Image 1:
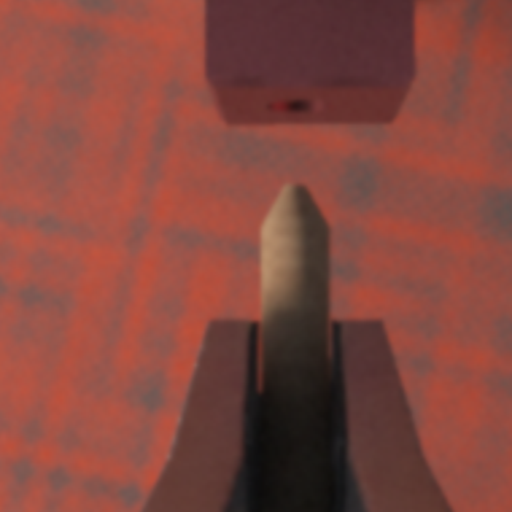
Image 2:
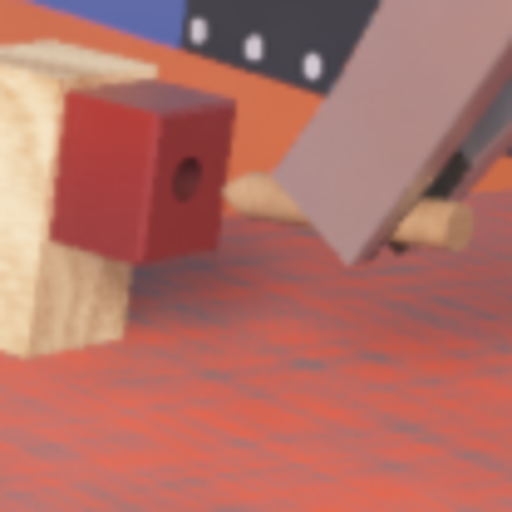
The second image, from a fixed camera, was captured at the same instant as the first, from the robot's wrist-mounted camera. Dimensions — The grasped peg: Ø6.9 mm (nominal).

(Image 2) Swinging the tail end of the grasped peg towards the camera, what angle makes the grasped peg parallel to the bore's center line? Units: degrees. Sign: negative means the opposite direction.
-1
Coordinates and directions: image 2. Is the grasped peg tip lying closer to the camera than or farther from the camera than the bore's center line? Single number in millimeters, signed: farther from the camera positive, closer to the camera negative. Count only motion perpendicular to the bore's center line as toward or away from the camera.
-0.6
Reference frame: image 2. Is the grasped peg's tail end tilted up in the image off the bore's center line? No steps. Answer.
Yes
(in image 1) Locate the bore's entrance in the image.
(300, 106)
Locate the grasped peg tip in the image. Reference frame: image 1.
(295, 186)
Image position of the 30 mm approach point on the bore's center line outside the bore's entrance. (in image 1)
(302, 405)
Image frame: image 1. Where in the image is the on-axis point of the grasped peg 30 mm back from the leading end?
(296, 495)
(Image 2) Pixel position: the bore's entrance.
(187, 179)
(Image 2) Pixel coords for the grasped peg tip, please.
(228, 191)
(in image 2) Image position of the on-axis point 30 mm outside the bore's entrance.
(347, 221)
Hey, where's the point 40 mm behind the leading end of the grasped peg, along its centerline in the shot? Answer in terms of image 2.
(451, 226)
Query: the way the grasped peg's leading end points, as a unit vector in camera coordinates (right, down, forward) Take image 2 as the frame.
[-0.65, -0.24, 0.72]
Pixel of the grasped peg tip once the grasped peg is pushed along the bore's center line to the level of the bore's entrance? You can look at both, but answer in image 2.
(184, 179)
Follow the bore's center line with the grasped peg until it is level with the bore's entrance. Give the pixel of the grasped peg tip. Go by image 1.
(295, 106)
